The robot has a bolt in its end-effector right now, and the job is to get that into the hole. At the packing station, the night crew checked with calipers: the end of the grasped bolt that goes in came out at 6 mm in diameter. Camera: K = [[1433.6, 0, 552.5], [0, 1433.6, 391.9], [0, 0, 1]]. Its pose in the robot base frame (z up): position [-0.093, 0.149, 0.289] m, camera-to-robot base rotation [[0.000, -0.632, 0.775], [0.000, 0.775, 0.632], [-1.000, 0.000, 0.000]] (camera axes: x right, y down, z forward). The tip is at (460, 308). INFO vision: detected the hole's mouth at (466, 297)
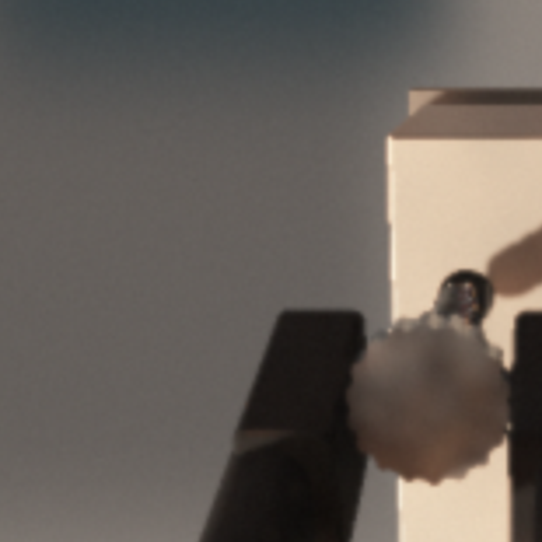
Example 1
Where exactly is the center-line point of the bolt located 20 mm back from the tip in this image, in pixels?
(446, 350)

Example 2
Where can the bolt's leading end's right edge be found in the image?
(485, 308)

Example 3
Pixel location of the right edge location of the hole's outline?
(495, 297)

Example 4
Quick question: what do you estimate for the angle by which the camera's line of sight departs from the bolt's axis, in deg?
13

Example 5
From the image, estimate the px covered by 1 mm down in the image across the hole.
8.6

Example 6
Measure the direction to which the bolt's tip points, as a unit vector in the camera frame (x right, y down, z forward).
[0.00, -0.27, 0.96]

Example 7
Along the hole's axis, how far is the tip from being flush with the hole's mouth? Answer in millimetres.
Unclear from nearly end-on: about 0 to 16 mm. A side view would settle it.

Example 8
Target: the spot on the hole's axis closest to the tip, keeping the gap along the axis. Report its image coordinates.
(464, 304)

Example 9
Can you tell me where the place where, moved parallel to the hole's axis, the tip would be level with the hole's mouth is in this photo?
(462, 301)

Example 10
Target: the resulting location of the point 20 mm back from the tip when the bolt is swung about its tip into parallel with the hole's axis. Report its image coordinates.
(447, 351)

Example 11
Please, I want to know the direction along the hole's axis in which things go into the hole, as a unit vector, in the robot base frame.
[0.92, 0.40, 0.00]

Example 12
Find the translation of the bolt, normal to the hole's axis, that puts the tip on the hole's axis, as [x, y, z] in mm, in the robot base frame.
[0.2, -0.4, -0.5]

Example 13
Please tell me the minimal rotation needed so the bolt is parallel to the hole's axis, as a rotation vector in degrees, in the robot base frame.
[0, 0, 0]
